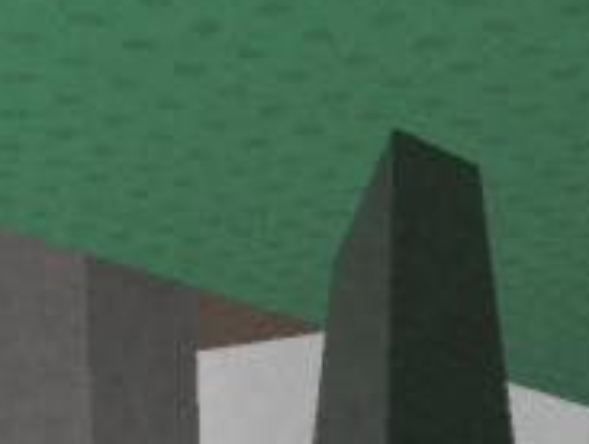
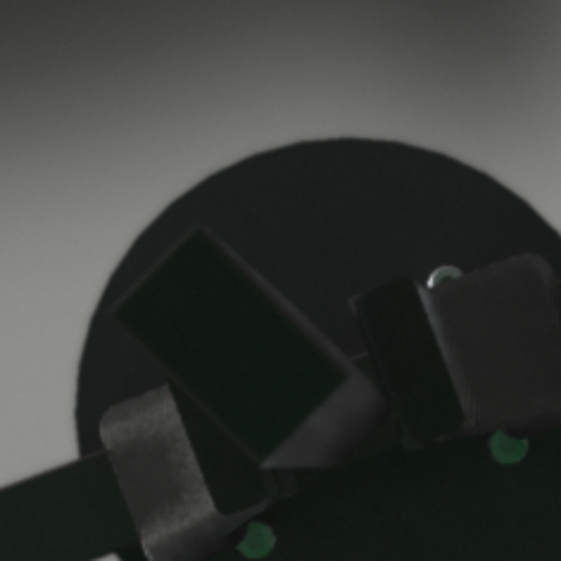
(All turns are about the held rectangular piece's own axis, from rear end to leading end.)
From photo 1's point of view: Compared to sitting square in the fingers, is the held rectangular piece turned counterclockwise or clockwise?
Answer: Clockwise
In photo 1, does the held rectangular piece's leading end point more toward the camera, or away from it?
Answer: Away
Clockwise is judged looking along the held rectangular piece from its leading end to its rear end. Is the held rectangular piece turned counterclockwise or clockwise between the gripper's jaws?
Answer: Counterclockwise
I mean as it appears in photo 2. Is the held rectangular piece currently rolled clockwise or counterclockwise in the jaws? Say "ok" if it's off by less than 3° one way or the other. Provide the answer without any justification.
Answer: Counterclockwise
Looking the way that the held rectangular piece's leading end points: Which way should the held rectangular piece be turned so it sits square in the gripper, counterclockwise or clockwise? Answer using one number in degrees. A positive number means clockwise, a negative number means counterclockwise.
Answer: -24
